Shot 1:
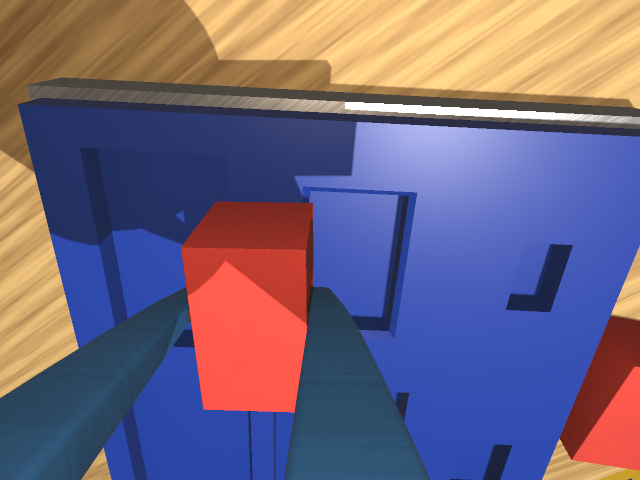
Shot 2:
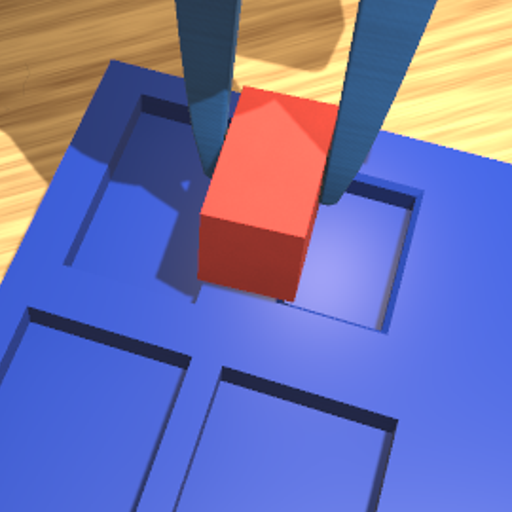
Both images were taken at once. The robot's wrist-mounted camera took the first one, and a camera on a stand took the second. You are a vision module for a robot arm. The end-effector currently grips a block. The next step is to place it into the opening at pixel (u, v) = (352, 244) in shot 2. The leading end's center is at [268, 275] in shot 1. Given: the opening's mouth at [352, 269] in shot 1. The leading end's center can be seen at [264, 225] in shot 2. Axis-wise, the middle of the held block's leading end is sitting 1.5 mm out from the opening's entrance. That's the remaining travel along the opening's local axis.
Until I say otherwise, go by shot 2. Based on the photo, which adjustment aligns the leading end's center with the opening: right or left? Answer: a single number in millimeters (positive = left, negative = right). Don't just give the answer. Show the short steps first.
Leading end at [264, 225], opening at [352, 244]
Gap along the axis ≈ 1.5 mm
Pushed straight in, it lands at [264, 228]
Its miss has a component of 89.6 px left
Scale that way ≈ 3.12 px/mm
Offset = 89.6 / 3.12 = 28.7 mm
=> -28.7
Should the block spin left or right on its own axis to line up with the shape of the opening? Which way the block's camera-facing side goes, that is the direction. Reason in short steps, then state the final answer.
Across its leading end, its midline runs from [218, 214] to [311, 236]
Matched to the opening, that would run from [219, 213] to [310, 238]
So it's rolled about 3° right
=> left
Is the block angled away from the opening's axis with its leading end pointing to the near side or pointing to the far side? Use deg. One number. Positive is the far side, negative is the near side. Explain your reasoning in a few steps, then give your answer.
Leading end at [264, 225]
30 mm back along its center line: [271, 166]
If it were straight, that would be at [272, 170]
The difference has a component of 3.3 px to the far side
At about 2.65 px/mm, that's 3.3 / 2.65 = 1.2 mm
Its back end leans asin(1.2 / 30) = 2° that way, so its leading end points to the near side
=> -2
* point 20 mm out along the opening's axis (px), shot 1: [355, 303]
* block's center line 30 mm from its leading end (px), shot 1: [252, 327]
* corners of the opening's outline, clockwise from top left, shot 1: [309, 192], [410, 198], [389, 334], [303, 330]
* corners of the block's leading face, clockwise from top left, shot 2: [237, 155], [327, 174], [294, 303], [197, 279]
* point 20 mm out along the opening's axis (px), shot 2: [361, 209]
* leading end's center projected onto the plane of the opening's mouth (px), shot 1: [268, 273]
